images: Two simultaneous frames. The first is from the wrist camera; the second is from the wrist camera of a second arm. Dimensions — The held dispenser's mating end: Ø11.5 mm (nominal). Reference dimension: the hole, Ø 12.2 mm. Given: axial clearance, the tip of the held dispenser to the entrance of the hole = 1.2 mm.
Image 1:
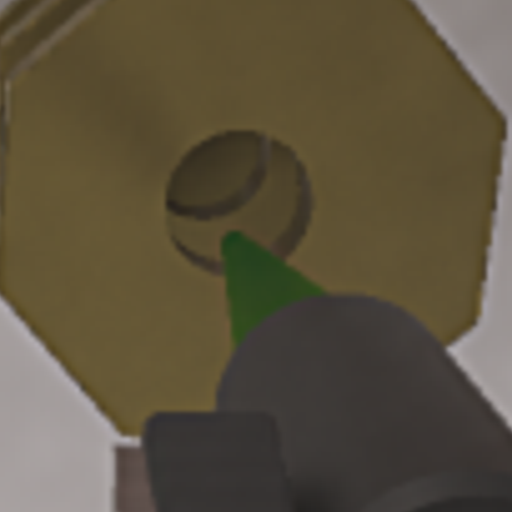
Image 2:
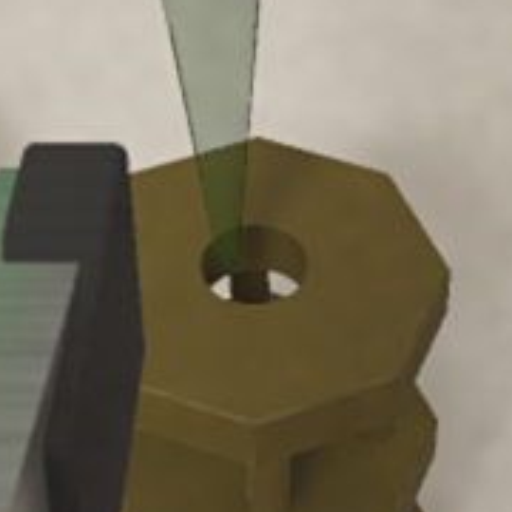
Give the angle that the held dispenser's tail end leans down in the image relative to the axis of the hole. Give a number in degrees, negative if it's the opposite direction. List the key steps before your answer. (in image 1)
Tip at (234, 244)
50 mm back along its center line: (334, 409)
If it were straight, that would be at (324, 391)
The difference has a component of 17.9 px down in the image
At about 15.52 px/mm, that's 17.9 / 15.52 = 1.2 mm
Its tail end leans asin(1.2 / 50) = 1° that way, so its tip points up in the image
=> 1

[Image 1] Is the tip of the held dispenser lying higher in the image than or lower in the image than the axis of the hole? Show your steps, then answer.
Tip at (234, 244), hole at (238, 204)
Gap along the axis ≈ 1.2 mm
Pushed straight in, it lands at (232, 241)
Its miss has a component of 36.7 px down in the image
Scale that way ≈ 12.11 px/mm
Offset = 36.7 / 12.11 = 3.0 mm
=> Lower
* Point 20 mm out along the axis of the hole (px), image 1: (269, 250)
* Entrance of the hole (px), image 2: (254, 264)
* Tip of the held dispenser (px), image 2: (228, 263)
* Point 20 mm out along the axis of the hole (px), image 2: (251, 135)
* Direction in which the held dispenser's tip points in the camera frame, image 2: [-0.01, 0.66, 0.75]
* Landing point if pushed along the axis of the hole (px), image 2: (228, 270)
